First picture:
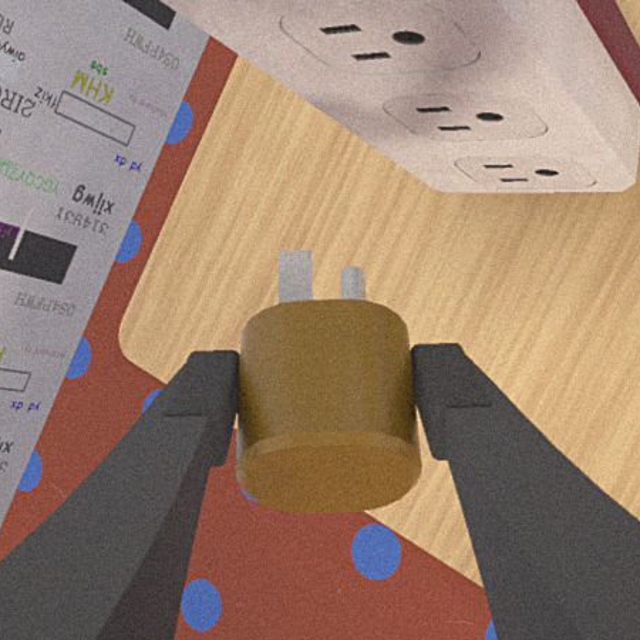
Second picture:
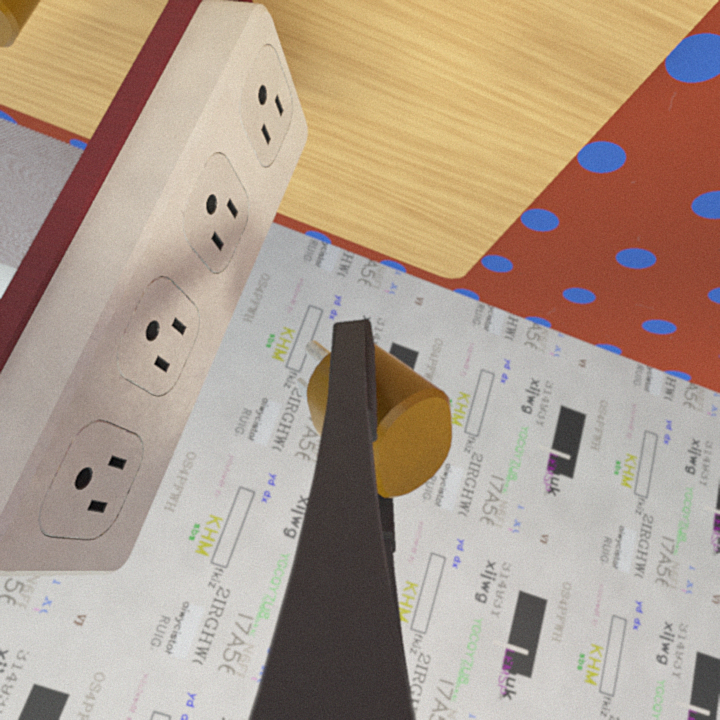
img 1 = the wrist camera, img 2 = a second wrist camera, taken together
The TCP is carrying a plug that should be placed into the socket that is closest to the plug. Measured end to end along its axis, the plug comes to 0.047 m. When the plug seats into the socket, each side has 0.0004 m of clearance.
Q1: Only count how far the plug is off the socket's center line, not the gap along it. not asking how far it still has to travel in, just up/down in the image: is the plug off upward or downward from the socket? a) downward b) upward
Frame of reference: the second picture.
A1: b
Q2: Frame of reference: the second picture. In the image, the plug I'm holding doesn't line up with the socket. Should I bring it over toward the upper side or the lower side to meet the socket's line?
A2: lower
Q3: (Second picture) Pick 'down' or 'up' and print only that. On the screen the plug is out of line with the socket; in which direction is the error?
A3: up
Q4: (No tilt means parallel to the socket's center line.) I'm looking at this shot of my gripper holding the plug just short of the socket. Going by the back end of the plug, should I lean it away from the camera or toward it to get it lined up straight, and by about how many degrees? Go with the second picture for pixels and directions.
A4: Away from the camera, 30°
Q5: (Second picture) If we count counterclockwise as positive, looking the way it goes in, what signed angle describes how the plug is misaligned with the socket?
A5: -27°
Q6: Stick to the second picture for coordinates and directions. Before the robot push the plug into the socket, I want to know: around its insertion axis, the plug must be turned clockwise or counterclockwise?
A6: Counterclockwise
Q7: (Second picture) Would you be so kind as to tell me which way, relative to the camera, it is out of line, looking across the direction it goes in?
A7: Away from the camera
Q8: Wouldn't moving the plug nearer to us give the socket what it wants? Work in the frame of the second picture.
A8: Yes
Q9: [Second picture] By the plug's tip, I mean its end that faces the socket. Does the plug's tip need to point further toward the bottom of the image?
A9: Yes
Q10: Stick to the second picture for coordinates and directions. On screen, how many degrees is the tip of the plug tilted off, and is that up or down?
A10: 17°, up
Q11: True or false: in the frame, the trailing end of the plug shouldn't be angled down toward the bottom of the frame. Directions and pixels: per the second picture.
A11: True
